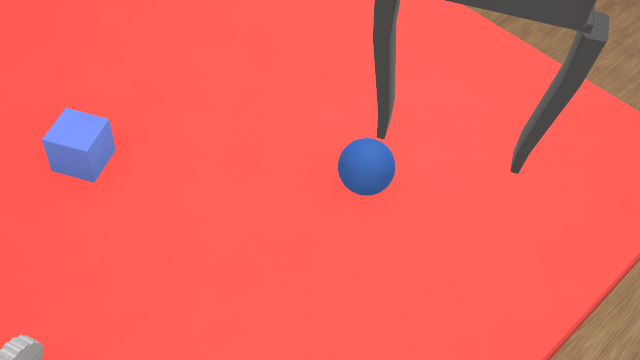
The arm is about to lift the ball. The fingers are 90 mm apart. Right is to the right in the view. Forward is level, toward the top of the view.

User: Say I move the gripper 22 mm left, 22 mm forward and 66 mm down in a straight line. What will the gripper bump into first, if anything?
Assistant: The ball
